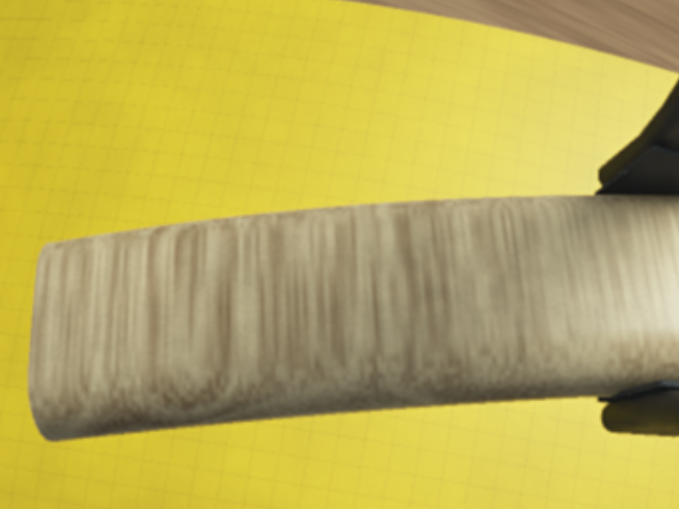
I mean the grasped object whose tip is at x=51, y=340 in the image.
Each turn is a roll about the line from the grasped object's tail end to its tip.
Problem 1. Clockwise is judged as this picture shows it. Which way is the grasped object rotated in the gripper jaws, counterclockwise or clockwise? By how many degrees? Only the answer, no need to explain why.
11.6 deg clockwise
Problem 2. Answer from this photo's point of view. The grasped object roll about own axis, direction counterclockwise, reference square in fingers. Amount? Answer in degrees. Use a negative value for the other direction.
-11.6
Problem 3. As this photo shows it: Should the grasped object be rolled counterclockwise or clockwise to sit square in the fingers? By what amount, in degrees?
11.6 deg counterclockwise
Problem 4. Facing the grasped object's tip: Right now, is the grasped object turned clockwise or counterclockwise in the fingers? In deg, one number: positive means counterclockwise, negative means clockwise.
+11.6
